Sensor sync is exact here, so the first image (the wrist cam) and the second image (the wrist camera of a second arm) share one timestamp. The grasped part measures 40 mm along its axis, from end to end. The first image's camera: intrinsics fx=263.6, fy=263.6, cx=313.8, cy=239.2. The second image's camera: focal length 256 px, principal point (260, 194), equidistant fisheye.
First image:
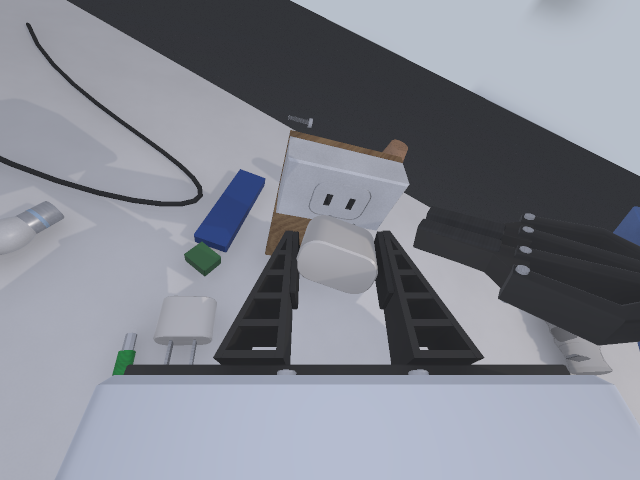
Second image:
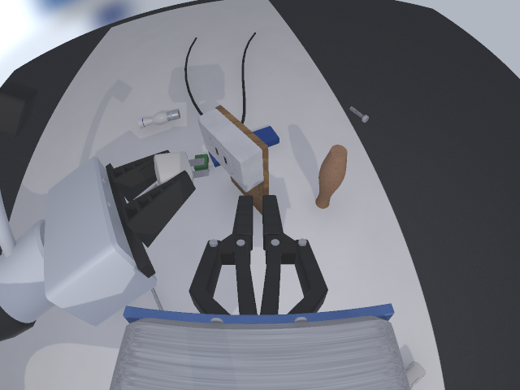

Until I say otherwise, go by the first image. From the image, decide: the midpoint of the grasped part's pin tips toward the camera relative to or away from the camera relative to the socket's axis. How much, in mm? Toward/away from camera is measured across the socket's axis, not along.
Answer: Away, 2 mm
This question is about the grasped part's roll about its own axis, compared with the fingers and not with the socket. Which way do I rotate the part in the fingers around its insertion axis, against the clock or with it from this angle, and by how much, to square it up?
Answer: Against the clock, 19°
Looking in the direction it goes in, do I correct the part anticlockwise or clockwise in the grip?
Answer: anticlockwise
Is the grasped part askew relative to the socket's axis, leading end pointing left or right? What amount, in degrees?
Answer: Right, 4°
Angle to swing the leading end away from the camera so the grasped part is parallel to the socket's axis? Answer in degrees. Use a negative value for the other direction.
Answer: -24
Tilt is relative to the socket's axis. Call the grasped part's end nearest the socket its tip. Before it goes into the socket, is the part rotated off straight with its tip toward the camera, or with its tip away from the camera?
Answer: It's rotated with its tip away from the camera.
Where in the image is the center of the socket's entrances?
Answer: (339, 202)
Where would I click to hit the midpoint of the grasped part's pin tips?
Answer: (340, 224)
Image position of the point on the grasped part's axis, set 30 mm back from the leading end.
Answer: (337, 256)
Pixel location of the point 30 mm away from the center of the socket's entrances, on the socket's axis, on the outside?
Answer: (343, 247)
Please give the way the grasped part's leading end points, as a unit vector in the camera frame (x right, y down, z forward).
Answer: [0.13, -0.49, 0.86]
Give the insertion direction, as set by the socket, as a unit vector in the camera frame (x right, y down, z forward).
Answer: [0.00, -0.80, 0.61]
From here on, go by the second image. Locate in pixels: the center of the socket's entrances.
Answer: (221, 155)
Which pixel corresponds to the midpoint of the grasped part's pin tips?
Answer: (206, 166)
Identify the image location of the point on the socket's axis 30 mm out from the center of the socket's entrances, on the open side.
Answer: (189, 175)
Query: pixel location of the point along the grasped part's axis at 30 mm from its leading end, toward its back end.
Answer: (169, 172)
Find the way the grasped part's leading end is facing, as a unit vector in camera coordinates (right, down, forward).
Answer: [0.87, -0.17, 0.47]
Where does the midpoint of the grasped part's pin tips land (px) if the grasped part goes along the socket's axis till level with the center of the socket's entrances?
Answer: (221, 157)
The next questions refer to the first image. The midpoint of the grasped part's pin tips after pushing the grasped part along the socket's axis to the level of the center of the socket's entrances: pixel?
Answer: (338, 204)
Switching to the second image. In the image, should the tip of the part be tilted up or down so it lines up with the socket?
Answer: up
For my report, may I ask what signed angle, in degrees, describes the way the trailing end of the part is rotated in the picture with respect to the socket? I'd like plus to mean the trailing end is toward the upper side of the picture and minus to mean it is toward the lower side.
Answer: +23°
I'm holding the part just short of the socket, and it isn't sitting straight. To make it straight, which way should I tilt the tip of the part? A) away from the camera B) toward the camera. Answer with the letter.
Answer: B
